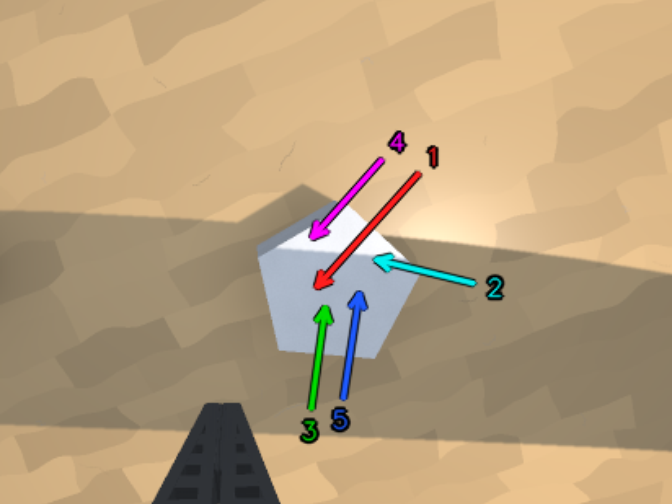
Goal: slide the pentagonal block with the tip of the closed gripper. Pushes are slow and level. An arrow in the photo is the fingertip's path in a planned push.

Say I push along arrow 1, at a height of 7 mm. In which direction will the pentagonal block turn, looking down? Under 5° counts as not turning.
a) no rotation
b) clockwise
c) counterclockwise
a
